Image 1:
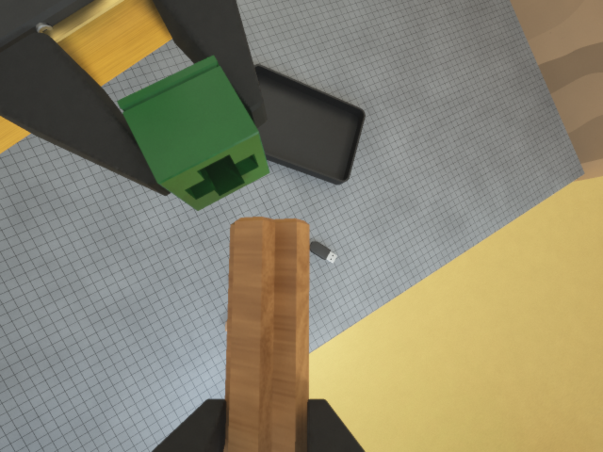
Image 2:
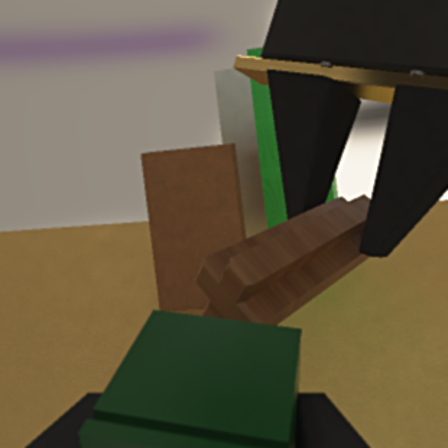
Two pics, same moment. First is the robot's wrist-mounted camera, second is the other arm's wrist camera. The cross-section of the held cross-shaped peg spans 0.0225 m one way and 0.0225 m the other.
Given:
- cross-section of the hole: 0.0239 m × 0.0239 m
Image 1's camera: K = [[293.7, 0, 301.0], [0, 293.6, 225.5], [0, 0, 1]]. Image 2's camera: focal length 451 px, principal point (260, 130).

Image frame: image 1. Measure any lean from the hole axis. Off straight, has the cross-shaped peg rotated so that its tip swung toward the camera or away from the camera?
Toward the camera
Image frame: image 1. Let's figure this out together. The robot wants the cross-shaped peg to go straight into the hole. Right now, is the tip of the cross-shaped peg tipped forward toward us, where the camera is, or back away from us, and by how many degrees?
Forward toward us, 7 degrees.
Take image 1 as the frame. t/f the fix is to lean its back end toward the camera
true
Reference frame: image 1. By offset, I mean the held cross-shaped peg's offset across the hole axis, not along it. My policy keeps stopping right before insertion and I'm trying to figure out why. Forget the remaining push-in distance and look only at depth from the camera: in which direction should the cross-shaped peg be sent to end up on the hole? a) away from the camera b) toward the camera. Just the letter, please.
a
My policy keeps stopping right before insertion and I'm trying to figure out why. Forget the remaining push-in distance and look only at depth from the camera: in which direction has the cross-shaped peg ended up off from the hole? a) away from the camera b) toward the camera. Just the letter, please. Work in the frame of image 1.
b
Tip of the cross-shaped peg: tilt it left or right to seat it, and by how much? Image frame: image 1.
Left by 30°
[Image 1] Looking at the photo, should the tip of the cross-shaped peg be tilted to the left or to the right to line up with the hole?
To the left.
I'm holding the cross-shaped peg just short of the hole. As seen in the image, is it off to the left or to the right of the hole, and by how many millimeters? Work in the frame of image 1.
To the right, 6 mm
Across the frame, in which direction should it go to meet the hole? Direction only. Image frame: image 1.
left
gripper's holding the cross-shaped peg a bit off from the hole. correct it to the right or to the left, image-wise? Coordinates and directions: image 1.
to the left
